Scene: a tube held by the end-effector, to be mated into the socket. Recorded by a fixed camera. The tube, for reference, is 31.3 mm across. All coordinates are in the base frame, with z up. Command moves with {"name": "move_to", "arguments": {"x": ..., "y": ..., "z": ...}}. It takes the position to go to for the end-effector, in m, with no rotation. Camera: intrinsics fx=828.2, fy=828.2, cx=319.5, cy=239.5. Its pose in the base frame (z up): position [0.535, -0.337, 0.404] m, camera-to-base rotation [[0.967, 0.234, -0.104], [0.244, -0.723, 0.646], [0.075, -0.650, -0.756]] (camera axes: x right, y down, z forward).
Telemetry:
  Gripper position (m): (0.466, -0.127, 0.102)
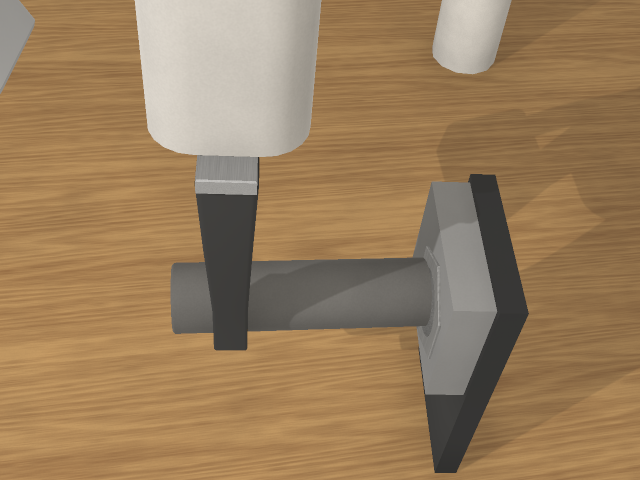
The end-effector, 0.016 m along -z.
{"name": "move_to", "arguments": {"x": 0.466, "y": -0.127, "z": 0.086}}
